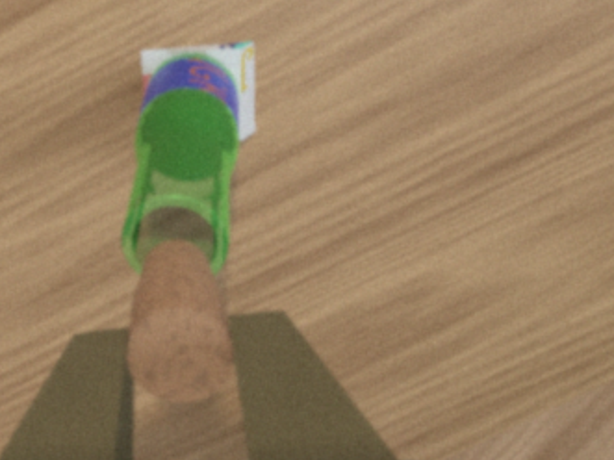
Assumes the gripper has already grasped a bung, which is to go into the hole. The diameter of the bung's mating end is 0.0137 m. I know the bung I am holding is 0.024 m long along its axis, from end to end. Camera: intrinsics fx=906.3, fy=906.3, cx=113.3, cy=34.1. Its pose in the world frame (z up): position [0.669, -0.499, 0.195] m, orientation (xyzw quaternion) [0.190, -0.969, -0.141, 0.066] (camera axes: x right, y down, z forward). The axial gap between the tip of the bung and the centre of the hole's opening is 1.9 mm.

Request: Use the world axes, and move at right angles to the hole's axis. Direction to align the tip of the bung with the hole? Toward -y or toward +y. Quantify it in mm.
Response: -y, 3 mm
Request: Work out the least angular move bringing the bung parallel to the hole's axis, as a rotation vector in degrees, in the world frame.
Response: [-6, 3, 1]
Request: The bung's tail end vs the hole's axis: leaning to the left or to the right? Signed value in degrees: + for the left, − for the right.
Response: -4
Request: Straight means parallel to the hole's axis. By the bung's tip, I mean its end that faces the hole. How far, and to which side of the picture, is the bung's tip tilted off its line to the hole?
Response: 4° to the left
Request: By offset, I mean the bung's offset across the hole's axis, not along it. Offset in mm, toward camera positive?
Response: -3 mm
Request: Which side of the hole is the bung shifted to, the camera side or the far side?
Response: The far side, 3 mm.
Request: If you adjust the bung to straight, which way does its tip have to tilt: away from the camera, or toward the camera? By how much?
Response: Toward the camera, 5 degrees
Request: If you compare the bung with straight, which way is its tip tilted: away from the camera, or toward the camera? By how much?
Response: Away from the camera, 5 degrees
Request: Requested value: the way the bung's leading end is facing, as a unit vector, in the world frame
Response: [-0.13, 0.02, -0.99]
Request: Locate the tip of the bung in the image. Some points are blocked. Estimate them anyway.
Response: (176, 269)
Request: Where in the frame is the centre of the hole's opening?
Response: (174, 244)
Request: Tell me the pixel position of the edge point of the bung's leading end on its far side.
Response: (172, 299)
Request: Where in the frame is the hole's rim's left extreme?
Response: (131, 238)
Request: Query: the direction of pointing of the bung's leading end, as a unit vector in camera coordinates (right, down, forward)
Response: [0.04, -0.23, 0.97]
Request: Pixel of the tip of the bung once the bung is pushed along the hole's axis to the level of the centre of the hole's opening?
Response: (176, 263)
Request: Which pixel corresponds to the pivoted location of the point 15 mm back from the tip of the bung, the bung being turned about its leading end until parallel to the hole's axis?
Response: (169, 326)
